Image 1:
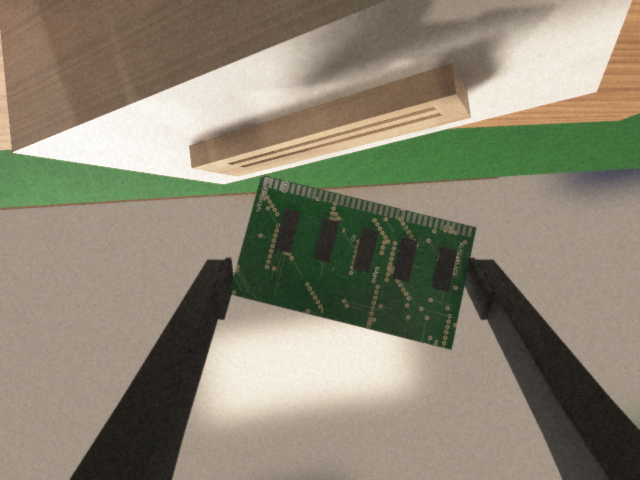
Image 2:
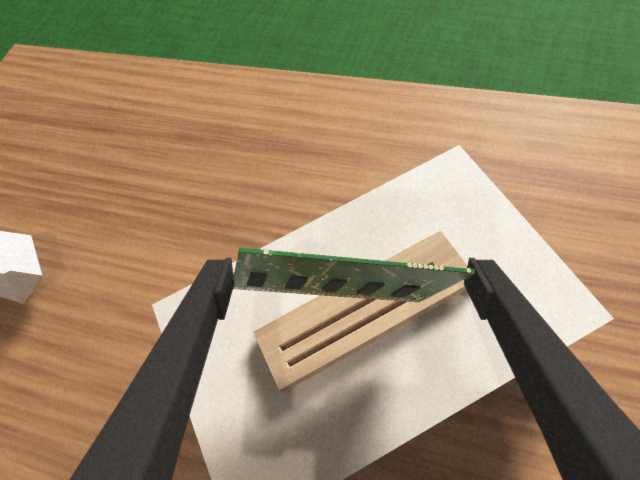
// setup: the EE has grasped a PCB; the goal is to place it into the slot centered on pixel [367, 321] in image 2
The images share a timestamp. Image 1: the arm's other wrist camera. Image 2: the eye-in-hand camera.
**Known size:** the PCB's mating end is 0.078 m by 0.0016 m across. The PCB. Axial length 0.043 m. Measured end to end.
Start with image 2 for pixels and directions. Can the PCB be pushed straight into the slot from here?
No. Swing the PCB's rear end 20 degrees to the left and 9 degrees away from the viewer, pivoting on its leading end. Roll it 28 degrees anticlockwise, as seen from its rear end. Move the PCB 13 mm to the right and 8 mm toward the viewer. Then push it straight in.

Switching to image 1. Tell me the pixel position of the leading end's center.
[368, 201]

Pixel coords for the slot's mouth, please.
[320, 139]

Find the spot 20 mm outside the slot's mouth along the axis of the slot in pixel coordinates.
[327, 196]

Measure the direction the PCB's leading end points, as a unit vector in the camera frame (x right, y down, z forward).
[0.24, -0.96, 0.13]

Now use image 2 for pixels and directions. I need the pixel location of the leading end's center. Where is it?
[329, 294]

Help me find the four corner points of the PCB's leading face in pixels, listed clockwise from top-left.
[235, 285], [414, 298], [414, 302], [235, 289]

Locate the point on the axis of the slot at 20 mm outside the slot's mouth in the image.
[365, 307]

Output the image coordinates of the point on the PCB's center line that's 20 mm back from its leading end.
[343, 281]

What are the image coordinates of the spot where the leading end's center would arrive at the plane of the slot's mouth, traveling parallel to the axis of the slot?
[334, 310]

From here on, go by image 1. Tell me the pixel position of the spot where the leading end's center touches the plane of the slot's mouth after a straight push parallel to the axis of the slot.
[359, 138]
